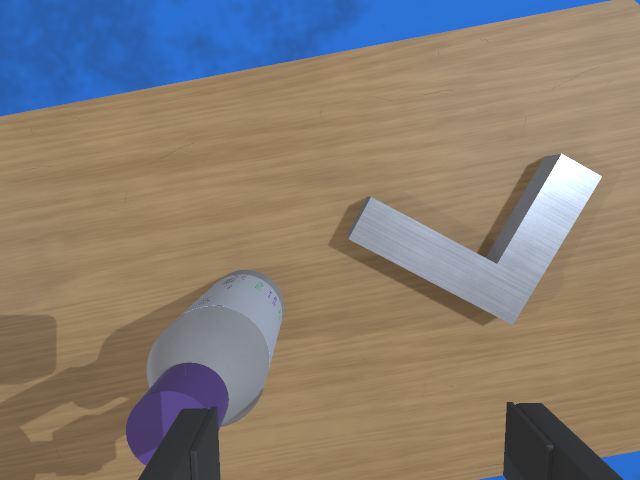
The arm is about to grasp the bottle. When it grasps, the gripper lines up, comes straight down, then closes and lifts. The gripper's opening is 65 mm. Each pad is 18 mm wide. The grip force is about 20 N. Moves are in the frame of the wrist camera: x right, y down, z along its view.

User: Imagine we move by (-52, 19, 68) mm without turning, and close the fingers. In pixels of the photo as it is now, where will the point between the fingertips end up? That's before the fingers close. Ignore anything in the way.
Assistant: (215, 400)

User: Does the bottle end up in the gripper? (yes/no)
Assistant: yes

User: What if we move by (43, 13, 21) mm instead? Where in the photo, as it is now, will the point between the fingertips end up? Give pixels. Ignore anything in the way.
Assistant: (507, 446)

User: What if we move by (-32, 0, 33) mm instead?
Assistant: (248, 386)
